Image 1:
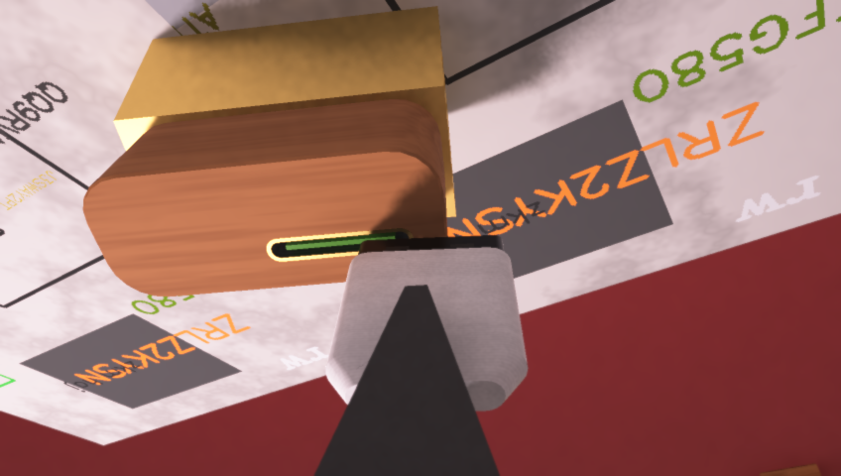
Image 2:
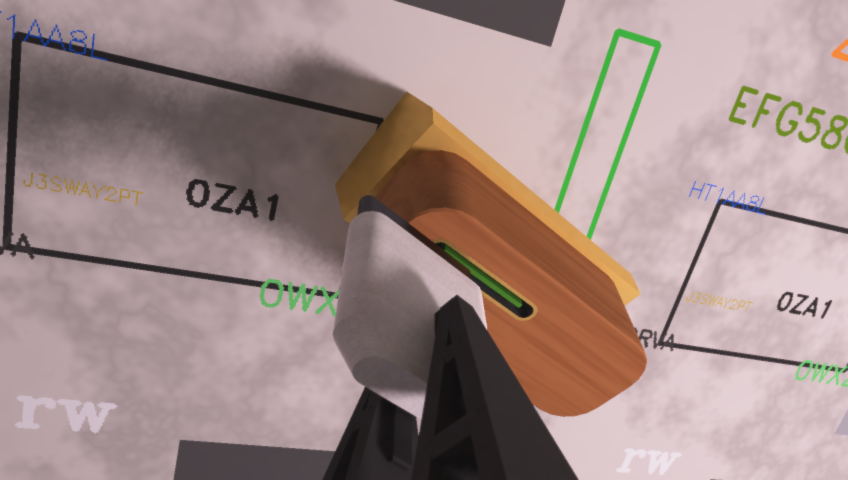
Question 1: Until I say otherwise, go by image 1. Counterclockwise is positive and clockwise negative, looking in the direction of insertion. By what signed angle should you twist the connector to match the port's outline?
+2°
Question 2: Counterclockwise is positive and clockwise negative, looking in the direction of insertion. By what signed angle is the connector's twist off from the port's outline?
-2°
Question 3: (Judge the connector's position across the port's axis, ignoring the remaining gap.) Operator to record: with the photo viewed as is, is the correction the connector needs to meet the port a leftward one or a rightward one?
Leftward
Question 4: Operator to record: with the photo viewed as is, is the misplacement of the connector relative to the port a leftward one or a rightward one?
Rightward
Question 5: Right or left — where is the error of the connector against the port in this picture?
Right
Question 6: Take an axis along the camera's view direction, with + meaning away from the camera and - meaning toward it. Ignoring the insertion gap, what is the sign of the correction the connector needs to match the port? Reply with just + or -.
+
